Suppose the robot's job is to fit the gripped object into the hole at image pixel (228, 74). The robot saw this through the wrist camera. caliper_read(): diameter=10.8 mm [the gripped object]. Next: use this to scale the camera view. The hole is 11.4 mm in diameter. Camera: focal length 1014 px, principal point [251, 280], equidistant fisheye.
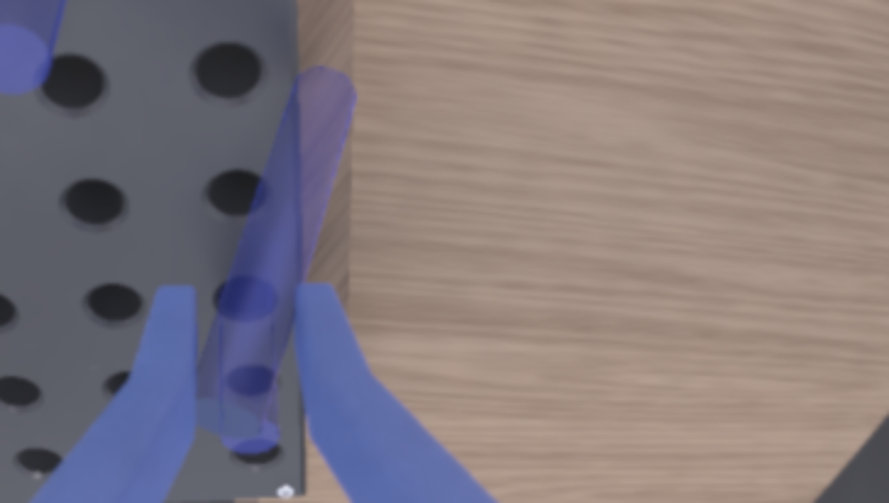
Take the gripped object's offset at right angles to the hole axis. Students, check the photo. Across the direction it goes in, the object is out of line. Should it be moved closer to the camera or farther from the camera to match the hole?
Closer
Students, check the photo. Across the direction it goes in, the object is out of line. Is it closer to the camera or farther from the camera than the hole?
Farther
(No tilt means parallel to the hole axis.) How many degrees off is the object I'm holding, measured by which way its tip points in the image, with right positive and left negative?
18°
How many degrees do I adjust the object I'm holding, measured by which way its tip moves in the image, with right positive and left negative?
-18°
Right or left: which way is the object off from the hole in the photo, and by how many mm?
Right, 16.4 mm
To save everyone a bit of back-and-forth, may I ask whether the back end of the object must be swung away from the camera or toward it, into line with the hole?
Toward
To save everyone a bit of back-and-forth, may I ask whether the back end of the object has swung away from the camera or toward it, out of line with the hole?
Away
